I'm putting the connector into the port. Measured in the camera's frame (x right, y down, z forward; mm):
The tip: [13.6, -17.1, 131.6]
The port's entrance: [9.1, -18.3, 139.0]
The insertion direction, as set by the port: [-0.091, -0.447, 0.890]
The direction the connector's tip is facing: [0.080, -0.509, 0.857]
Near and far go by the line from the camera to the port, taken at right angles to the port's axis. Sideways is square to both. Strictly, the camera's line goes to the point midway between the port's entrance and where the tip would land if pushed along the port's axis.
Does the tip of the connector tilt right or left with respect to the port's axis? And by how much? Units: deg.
right, 11 degrees
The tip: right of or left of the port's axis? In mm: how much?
right, 4 mm
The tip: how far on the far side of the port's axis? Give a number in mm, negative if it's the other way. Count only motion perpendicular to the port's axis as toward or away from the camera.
0
